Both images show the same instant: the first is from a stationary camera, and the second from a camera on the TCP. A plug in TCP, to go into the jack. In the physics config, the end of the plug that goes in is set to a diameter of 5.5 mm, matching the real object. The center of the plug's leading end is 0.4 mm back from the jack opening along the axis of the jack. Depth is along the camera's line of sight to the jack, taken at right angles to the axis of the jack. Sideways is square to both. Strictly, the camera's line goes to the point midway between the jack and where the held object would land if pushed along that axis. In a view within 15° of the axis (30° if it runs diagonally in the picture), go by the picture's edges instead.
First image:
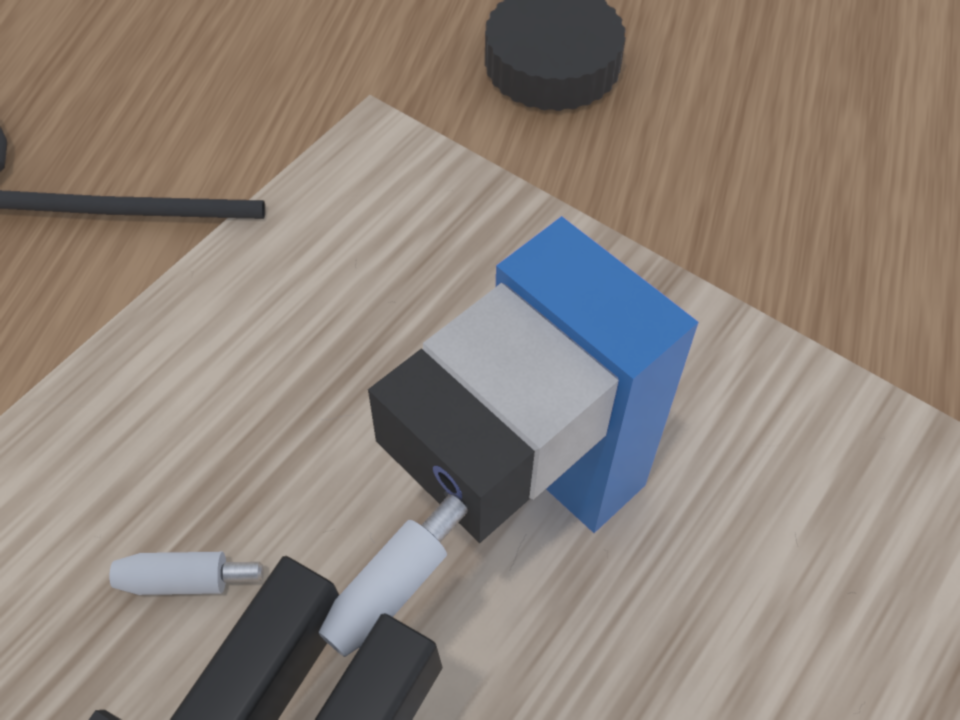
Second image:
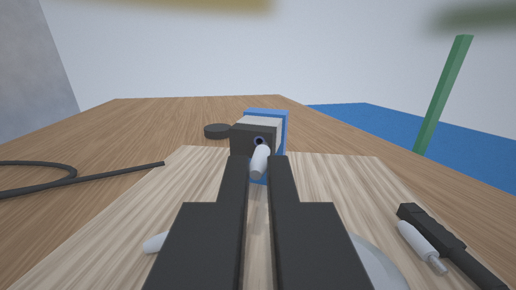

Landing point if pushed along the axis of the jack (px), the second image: (264,144)
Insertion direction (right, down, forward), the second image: [0.28, -0.38, 0.88]
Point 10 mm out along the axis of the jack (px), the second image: (255,146)
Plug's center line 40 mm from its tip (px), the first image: (332,643)
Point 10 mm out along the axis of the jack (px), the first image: (413,511)
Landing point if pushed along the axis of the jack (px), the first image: (461,499)
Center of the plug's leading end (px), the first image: (460,500)
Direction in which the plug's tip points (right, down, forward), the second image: [0.17, -0.45, 0.88]
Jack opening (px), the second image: (259,141)
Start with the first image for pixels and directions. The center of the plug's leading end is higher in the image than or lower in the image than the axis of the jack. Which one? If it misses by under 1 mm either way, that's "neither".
Lower
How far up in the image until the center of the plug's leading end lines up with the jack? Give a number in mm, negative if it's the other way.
4.7
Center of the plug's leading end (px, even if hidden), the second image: (264,144)
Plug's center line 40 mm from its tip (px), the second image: (255,174)
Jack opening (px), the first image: (447,482)
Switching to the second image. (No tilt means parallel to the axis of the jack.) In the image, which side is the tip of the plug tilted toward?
Left
